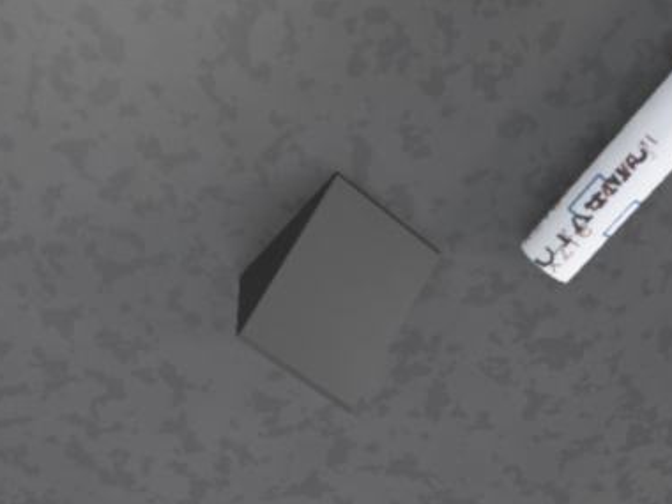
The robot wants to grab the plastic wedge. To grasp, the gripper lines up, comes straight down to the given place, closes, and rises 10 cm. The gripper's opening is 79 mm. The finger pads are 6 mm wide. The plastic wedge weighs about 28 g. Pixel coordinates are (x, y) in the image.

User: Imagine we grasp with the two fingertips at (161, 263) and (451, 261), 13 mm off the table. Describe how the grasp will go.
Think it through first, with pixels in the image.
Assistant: Way in: clear.
The fingers overlap it by 12 mm from their tips.
They meet a corner or a slope.
That's too steep for friction to hold.
Answer: It slips out of the fingers as they lift.
